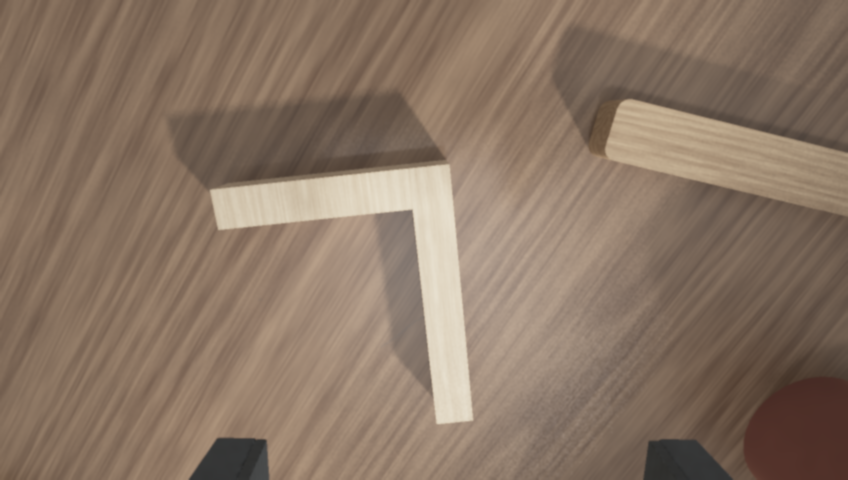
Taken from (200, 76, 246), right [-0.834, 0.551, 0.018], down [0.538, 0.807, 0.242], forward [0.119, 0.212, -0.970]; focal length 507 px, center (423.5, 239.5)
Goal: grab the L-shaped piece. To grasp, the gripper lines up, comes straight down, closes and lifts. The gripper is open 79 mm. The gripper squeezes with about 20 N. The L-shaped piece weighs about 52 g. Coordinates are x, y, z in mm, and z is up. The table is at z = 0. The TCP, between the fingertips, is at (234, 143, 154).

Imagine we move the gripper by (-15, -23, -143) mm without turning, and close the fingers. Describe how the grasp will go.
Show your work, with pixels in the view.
Open fingertips: (349, 215) and (516, 217)
Their height above the table: 11 mm
Way in: a finger hits the L-shaped piece at (345, 216).
Answer: A finger hits the L-shaped piece on the way in.
